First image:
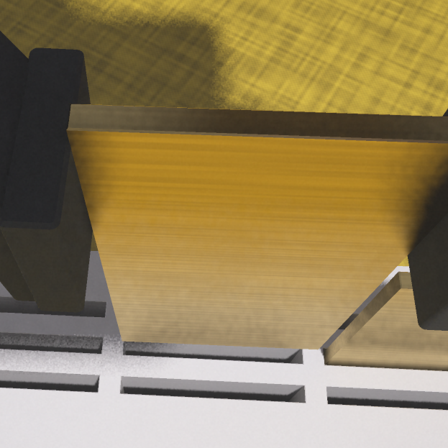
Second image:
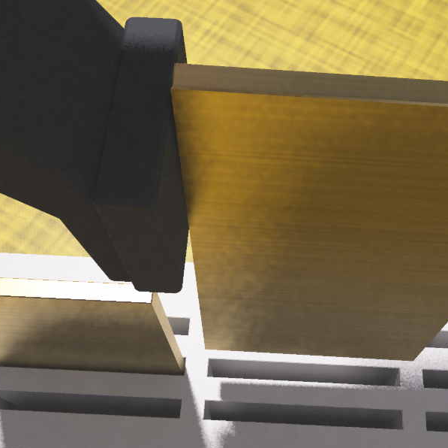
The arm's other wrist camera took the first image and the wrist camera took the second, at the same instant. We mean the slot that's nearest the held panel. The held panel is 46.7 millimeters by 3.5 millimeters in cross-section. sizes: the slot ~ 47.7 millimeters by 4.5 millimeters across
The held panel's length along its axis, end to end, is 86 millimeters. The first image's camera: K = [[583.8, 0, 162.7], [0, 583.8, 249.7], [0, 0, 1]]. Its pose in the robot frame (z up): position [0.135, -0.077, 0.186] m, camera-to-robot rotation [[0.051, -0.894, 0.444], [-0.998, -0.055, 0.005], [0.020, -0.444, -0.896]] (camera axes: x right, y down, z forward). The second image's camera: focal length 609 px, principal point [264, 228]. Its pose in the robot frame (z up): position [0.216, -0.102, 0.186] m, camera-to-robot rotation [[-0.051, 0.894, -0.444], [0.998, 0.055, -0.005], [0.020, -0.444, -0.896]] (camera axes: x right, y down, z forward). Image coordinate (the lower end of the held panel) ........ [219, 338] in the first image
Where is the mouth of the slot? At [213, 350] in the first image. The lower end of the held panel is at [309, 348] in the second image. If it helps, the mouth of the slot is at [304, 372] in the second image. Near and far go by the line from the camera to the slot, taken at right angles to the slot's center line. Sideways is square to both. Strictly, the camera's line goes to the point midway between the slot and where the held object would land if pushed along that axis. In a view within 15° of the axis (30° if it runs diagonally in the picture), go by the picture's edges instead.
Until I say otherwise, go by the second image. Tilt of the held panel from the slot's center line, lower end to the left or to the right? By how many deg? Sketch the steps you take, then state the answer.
Lower end at [309, 348]
50 mm back along its center line: [345, 247]
If it were straight, that would be at [337, 259]
The difference has a component of 8.3 px to the right
At about 6.54 px/mm, that's 8.3 / 6.54 = 1.3 mm
Its back end leans asin(1.3 / 50) = 1° that way, so its lower end points to the left
So: left, 1°
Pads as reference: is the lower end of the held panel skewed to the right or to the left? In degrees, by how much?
left, 1°
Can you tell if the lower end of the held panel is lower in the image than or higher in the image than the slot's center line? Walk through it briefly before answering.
Lower end at [309, 348], slot at [304, 372]
Gap along the axis ≈ 16.1 mm
Pushed straight in, it lands at [303, 365]
Its miss has a component of 7.0 px toward the top of the picture
Scale that way ≈ 4.03 px/mm
Offset = 7.0 / 4.03 = 1.7 mm
So: higher
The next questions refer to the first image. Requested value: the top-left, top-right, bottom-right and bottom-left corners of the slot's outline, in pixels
[124, 338], [302, 347], [303, 363], [122, 354]
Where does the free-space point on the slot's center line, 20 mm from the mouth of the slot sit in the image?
[221, 326]
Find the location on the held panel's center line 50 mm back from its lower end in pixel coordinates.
[245, 255]
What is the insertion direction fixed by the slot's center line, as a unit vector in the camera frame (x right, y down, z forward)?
[-0.02, 0.44, 0.90]
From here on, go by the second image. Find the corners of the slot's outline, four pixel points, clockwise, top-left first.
[208, 358], [399, 368], [400, 386], [207, 376]
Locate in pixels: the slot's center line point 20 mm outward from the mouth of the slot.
[311, 351]
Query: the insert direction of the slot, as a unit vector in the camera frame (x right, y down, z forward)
[-0.02, 0.44, 0.90]
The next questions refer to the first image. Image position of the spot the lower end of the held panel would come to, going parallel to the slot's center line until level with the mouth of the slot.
[213, 357]
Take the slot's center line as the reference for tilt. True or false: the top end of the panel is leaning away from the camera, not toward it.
False
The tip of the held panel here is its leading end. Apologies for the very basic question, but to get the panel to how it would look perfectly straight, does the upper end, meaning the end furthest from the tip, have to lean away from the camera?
Yes
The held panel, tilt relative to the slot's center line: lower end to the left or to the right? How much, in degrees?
right, 1°
